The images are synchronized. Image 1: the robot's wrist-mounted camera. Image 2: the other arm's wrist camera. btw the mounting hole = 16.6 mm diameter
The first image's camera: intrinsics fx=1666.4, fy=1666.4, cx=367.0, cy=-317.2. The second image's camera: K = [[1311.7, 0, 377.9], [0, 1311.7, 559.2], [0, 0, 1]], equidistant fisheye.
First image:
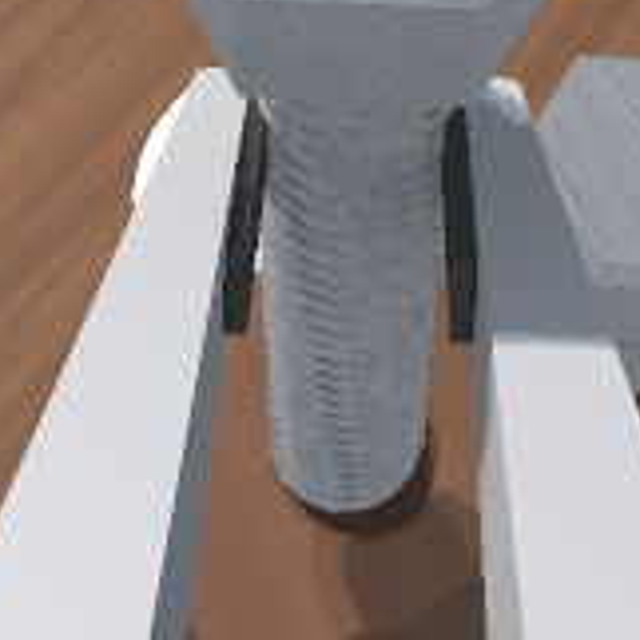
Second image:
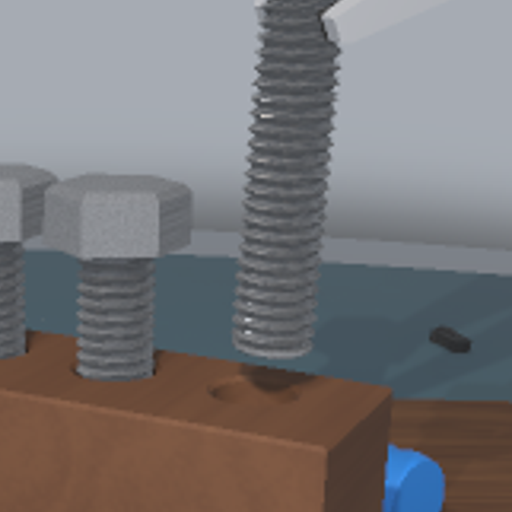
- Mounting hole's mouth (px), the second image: (254, 390)
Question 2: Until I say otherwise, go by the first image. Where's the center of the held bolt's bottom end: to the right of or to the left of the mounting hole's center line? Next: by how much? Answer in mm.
2.0 mm left
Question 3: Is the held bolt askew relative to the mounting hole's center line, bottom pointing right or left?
Right
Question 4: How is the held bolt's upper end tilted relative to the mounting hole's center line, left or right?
Left
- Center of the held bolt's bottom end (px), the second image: (271, 346)
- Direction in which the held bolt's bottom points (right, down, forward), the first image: [-0.02, 0.71, 0.70]
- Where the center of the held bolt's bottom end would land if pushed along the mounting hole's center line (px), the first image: (340, 467)
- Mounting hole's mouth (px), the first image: (362, 449)
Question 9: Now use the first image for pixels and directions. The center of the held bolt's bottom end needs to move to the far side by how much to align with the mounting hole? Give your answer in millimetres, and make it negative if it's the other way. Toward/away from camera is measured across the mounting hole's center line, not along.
+2.2
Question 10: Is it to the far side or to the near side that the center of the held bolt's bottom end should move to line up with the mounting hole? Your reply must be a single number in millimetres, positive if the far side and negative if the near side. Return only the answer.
+2.2
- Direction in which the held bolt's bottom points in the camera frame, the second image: [-0.11, 0.88, 0.46]
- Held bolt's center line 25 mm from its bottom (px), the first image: (349, 325)
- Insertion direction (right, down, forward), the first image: [-0.07, 0.71, 0.70]
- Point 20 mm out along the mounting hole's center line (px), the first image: (375, 371)
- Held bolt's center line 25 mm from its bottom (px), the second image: (283, 218)
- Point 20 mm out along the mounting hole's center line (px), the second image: (259, 289)
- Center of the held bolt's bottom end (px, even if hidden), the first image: (345, 433)
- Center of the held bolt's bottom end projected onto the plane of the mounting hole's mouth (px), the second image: (269, 391)
